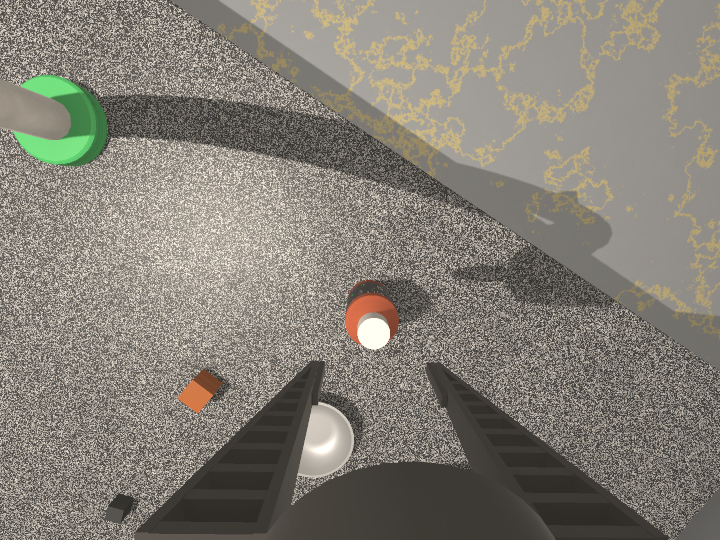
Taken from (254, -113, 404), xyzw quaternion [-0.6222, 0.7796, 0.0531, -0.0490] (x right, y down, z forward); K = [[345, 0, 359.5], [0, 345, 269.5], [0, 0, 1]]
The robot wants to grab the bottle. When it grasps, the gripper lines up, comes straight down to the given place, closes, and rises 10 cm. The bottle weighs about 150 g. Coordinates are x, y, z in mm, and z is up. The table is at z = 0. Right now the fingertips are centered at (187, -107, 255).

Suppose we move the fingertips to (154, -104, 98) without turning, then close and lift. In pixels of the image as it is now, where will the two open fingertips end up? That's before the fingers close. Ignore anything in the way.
(345, 328) and (395, 329)

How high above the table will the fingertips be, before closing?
98 mm

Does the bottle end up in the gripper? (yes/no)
yes

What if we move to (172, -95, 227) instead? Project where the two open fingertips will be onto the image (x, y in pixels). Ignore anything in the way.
(313, 375) and (398, 376)

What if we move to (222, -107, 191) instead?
(321, 272) and (394, 274)

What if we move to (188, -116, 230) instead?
(345, 342) and (433, 343)

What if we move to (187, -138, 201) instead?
(382, 318) and (458, 319)

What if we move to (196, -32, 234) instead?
(183, 365) and (273, 366)

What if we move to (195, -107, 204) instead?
(329, 318) and (406, 320)

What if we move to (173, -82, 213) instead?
(295, 368) and (373, 369)

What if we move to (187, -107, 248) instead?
(326, 360) and (423, 362)
